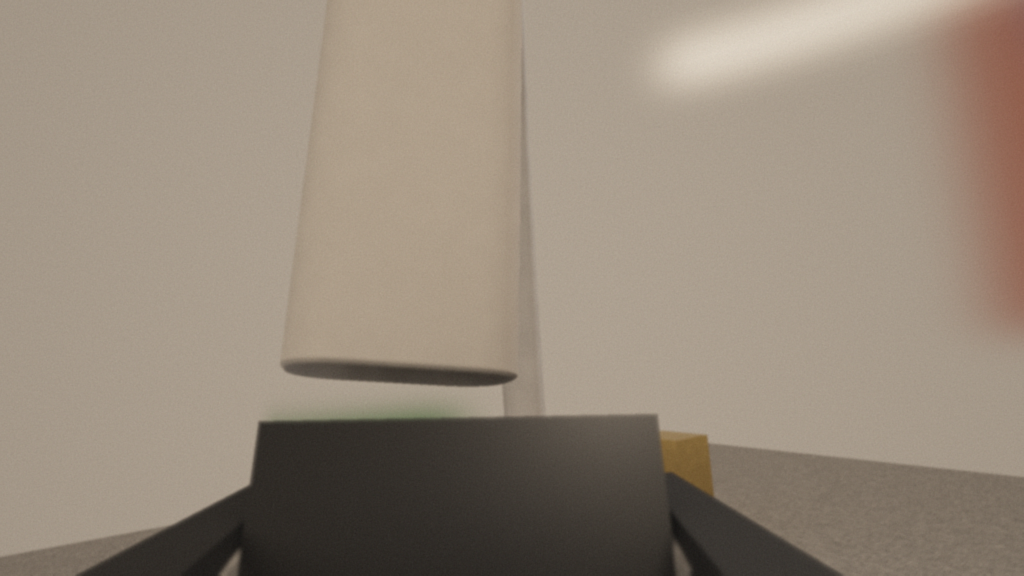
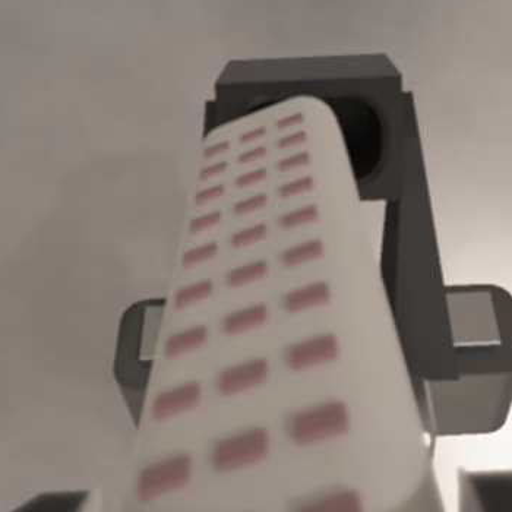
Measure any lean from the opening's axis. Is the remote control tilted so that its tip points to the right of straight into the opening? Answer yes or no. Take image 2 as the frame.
no
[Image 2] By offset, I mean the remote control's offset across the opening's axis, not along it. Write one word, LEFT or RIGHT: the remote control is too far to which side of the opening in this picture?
LEFT
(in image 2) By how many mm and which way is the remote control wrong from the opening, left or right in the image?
9.0 mm left
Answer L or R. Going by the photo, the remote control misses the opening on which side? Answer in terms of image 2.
L
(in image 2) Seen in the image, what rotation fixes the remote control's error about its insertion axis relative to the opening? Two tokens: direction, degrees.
clockwise 19
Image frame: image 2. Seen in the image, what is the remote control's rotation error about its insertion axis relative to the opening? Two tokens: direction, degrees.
anticlockwise 19
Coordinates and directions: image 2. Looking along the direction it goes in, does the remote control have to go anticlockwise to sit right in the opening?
No
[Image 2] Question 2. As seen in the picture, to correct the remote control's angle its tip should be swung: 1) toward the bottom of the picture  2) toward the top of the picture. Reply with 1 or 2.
1
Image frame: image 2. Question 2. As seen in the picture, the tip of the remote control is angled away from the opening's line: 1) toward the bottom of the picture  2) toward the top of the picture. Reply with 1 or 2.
2
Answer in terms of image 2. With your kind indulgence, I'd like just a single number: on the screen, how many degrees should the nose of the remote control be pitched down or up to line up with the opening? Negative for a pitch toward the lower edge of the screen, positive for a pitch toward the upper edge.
-5°
